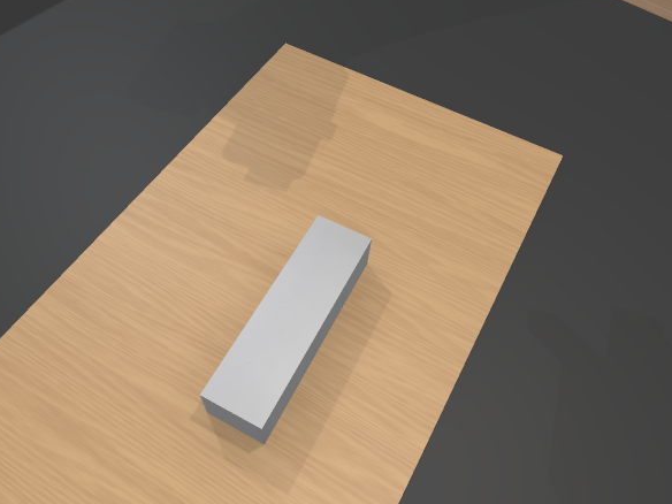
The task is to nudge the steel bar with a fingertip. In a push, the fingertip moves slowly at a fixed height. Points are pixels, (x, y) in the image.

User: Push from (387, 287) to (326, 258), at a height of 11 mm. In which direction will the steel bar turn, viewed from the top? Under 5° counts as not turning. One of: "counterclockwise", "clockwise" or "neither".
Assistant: counterclockwise
